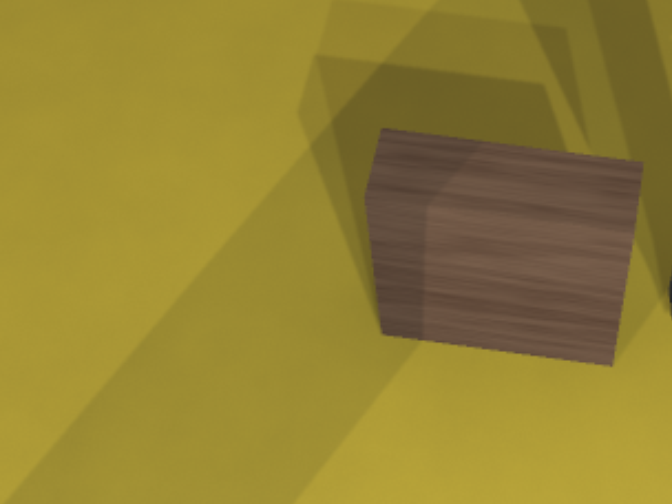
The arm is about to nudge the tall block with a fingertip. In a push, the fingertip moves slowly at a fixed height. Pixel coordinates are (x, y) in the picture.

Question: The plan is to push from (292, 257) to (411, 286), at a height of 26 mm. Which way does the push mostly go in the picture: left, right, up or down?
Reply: right

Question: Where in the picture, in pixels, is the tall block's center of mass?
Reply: (503, 254)

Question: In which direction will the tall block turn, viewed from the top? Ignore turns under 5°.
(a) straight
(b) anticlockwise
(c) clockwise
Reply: b
